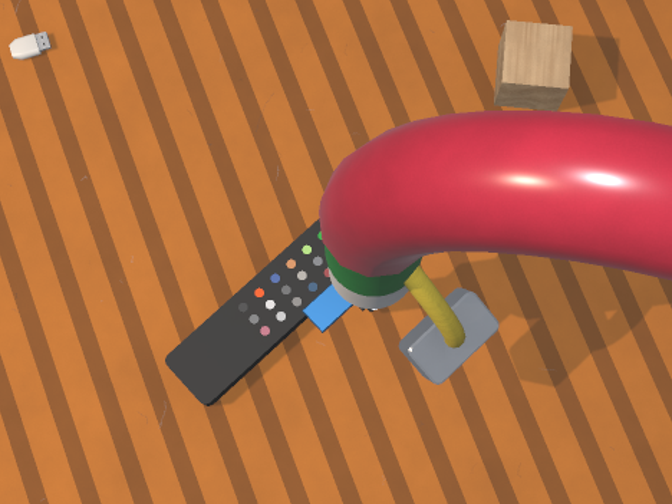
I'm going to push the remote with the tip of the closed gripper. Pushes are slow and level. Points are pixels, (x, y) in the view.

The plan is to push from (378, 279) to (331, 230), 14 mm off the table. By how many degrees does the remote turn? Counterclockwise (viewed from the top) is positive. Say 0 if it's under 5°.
21
